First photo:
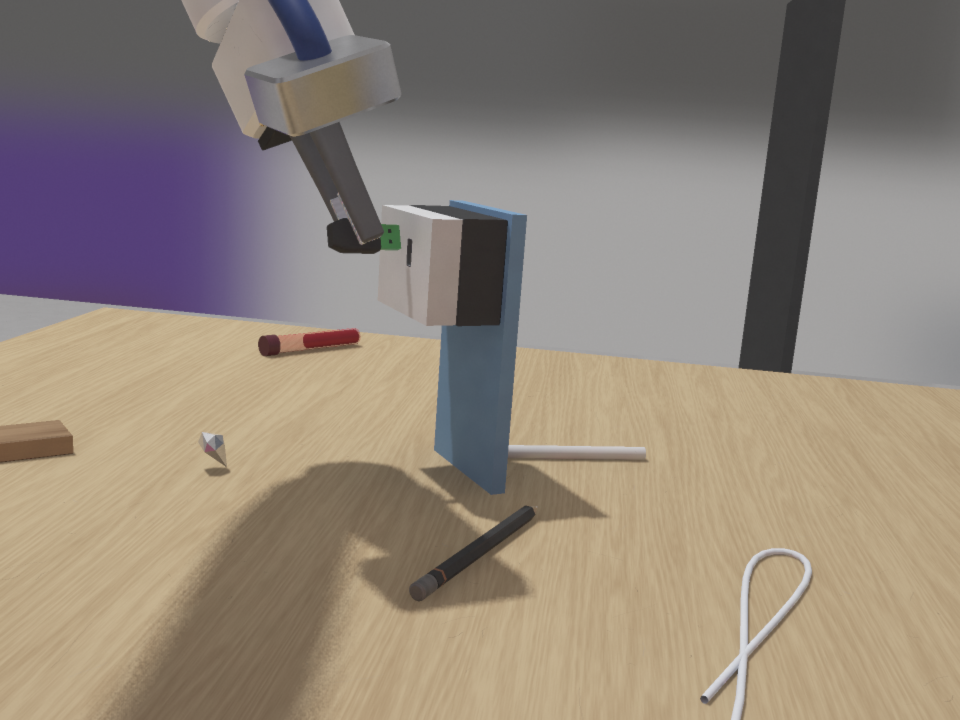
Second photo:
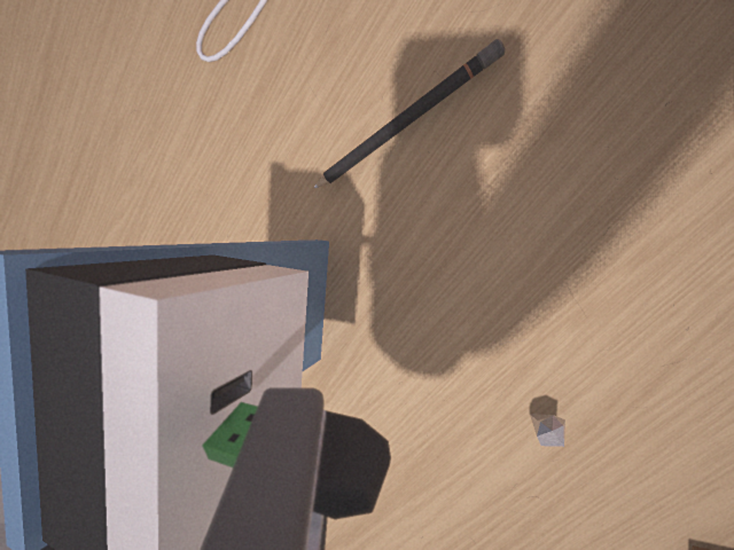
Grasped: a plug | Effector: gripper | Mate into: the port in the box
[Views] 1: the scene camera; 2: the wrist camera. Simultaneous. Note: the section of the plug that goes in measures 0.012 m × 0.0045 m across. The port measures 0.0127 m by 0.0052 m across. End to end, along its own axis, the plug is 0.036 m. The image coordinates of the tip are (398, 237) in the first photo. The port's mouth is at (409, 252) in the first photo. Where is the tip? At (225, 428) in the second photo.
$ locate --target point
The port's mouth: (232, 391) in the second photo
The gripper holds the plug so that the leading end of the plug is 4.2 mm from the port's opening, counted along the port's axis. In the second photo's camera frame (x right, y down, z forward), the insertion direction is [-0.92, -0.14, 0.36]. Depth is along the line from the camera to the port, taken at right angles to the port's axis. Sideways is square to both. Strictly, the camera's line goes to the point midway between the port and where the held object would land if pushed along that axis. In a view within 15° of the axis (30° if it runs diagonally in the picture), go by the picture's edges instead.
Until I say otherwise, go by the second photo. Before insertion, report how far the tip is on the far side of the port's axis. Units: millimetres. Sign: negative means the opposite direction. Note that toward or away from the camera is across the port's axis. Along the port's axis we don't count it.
-2.4
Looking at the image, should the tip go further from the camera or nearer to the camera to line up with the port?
Further
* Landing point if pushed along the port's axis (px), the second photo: (210, 423)
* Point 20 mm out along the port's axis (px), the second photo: (305, 414)
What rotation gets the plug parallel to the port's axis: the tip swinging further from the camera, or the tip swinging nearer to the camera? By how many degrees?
Nearer, 4°
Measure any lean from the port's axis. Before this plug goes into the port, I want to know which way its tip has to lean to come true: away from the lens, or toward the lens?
Toward the lens
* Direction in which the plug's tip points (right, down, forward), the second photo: [-0.92, -0.05, 0.39]
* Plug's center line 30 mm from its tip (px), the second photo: (348, 465)
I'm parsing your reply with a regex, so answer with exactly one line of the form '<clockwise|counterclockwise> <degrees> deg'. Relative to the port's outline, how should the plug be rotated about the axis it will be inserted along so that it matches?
clockwise 20 deg
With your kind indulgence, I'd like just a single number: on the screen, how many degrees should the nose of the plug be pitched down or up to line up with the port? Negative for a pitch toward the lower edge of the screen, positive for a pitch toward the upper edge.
+3°
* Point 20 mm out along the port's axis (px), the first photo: (370, 252)
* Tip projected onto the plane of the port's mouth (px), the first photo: (406, 237)
